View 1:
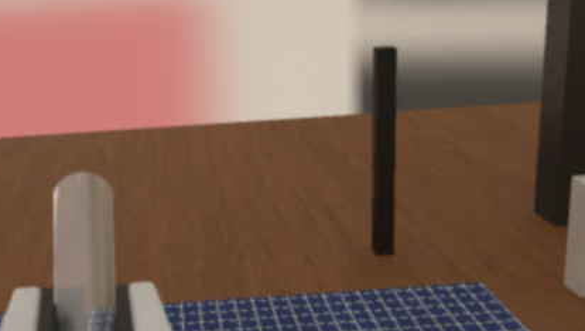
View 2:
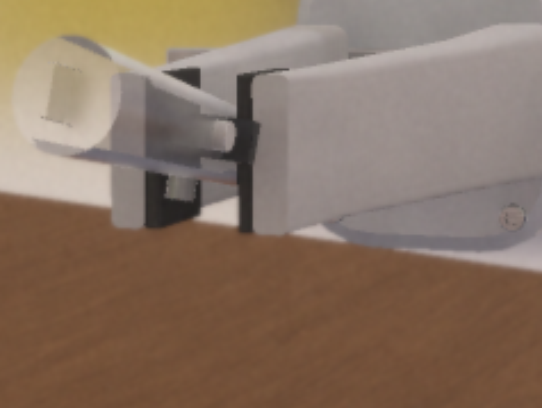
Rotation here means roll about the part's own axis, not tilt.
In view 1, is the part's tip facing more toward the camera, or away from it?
away
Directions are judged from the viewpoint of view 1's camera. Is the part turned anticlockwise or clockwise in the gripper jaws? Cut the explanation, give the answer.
anticlockwise
